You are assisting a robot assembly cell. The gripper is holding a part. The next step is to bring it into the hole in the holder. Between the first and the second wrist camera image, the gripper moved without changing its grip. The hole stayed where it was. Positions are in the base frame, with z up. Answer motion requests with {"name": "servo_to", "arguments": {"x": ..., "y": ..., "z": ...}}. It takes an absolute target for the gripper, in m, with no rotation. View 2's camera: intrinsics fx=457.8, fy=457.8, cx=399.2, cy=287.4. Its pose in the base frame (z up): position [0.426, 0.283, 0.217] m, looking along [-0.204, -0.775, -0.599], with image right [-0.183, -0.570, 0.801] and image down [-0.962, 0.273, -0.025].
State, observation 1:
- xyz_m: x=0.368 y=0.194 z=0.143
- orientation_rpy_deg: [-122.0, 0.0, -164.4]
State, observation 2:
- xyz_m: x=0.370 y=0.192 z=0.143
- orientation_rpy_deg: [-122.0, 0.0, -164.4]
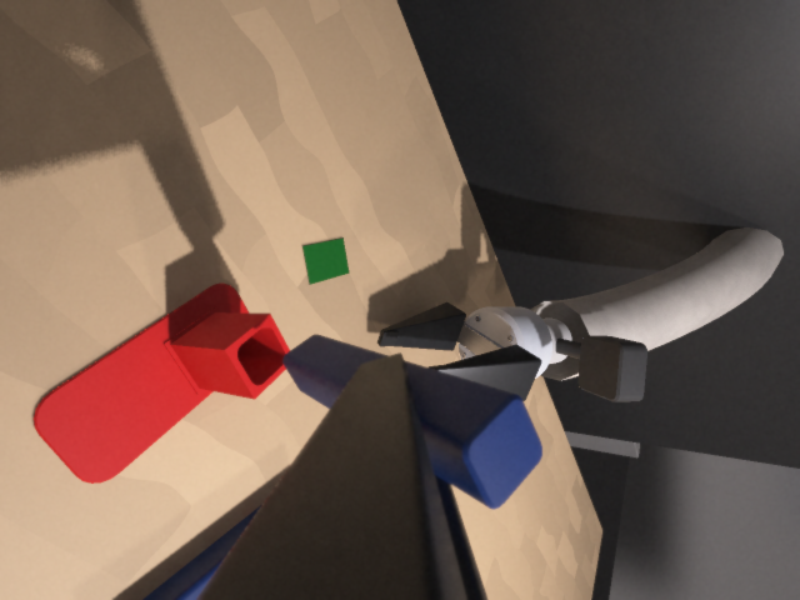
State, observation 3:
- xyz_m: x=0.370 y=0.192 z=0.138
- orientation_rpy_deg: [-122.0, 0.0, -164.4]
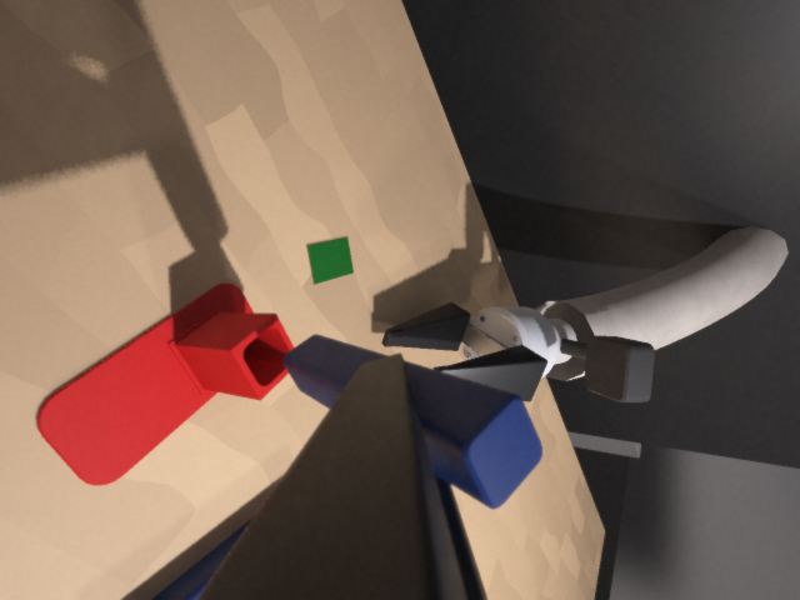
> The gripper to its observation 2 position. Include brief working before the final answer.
Now at x=0.370 y=0.192 z=0.138
Move by x=0.000 y=0.000 z=0.005
x: 0.370 + 0.000 = 0.370
y: 0.192 + 0.000 = 0.192
z: 0.138 + 0.005 = 0.143
=> {"name": "servo_to", "arguments": {"x": 0.370, "y": 0.192, "z": 0.143}}

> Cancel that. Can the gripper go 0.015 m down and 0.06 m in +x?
{"name": "servo_to", "arguments": {"x": 0.430, "y": 0.192, "z": 0.123}}
